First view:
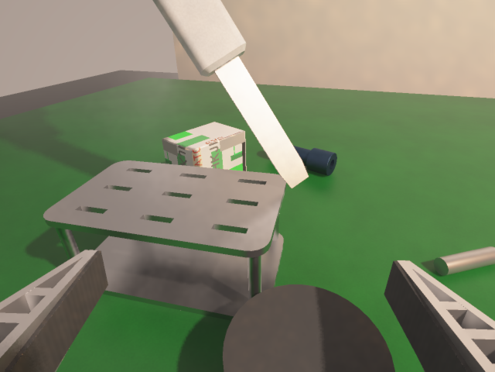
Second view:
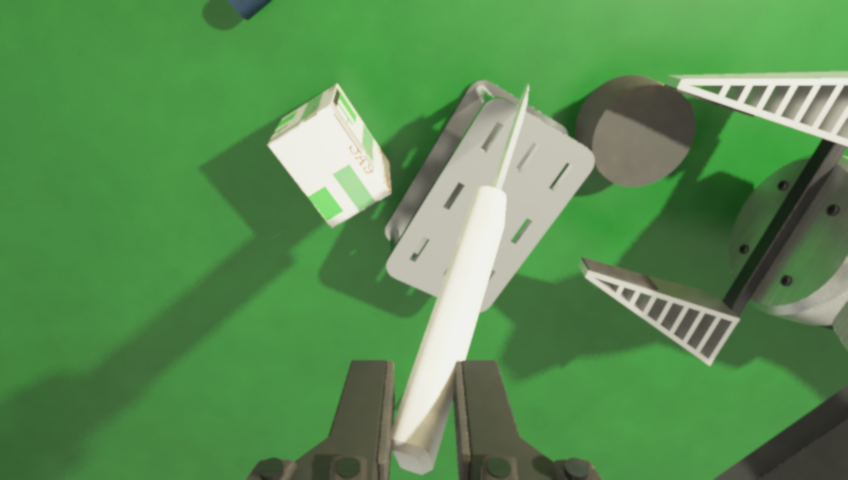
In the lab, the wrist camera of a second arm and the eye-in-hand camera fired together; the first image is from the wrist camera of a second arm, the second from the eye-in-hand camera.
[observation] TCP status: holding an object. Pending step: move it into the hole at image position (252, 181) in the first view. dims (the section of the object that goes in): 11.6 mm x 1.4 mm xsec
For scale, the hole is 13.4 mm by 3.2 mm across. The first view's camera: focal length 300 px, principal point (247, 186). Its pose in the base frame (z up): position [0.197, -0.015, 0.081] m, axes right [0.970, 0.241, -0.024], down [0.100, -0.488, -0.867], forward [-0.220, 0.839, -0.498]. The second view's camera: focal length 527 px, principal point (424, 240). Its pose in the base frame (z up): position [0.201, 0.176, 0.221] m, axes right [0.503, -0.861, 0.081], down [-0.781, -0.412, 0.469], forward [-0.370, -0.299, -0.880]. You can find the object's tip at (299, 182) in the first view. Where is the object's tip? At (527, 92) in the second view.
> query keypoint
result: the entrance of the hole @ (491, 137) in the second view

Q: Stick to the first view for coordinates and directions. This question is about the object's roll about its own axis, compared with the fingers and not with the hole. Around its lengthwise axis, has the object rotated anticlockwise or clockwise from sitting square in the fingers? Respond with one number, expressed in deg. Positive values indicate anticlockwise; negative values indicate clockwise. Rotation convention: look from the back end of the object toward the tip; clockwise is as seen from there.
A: 5
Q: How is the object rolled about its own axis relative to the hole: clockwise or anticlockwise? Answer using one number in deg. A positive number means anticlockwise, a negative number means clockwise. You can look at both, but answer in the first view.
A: 32
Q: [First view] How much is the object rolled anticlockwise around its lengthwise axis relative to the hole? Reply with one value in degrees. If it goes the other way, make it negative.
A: 32
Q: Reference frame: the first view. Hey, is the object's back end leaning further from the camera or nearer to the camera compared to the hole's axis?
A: further
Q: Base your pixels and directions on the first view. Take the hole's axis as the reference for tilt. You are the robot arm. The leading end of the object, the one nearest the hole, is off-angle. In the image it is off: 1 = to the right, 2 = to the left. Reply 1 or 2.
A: 1
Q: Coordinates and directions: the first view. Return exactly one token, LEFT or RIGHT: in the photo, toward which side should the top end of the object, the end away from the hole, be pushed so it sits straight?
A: RIGHT
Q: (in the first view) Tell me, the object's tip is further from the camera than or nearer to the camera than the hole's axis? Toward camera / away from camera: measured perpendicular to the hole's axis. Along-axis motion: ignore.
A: nearer
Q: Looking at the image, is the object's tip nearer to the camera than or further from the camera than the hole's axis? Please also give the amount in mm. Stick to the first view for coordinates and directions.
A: 5 mm nearer
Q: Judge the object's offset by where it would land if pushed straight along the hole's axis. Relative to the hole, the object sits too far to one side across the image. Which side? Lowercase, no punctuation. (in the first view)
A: right
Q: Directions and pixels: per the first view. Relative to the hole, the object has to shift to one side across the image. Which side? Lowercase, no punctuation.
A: left
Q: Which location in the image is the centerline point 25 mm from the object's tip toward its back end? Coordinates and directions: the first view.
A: (270, 134)
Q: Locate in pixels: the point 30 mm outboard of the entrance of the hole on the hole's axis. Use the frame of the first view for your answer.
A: (250, 119)
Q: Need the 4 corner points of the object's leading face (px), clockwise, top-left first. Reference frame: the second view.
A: (527, 82), (529, 83), (527, 102), (525, 102)
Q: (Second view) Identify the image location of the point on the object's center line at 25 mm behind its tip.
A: (513, 135)
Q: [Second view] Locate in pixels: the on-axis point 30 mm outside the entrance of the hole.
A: (507, 162)
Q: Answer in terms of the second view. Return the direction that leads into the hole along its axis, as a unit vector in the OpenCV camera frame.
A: [-0.08, -0.47, 0.88]
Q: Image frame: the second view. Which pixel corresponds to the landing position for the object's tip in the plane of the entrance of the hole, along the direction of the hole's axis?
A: (525, 91)
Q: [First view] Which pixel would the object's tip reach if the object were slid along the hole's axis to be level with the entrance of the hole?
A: (299, 187)
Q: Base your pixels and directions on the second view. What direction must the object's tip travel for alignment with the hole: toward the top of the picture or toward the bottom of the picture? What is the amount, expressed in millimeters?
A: 19 mm down
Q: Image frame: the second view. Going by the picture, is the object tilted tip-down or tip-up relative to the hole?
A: tip-up
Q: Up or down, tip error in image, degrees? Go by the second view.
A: Up 26°
